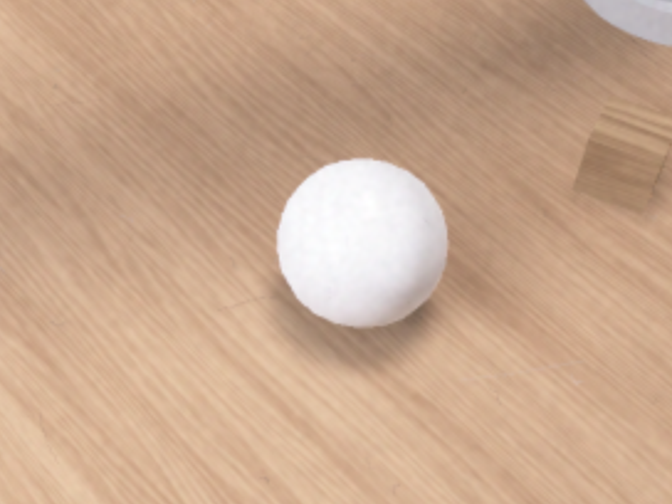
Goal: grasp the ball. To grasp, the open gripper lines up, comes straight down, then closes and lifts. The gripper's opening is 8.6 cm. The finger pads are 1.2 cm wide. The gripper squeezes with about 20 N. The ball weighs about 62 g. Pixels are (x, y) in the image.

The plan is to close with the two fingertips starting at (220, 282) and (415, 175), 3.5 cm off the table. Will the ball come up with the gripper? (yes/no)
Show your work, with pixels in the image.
Way in: clear.
The fingers overlap it by 2.3 cm from their tips.
Width at the pads: 5.4 cm
Once gripped, the pads press on it about 15° from head-on.
Weight: about 62 g
Center of mass: (361, 243), 1.0 cm horizontally from the middle of where it's gripped
The pads can hold that.
Answer: yes
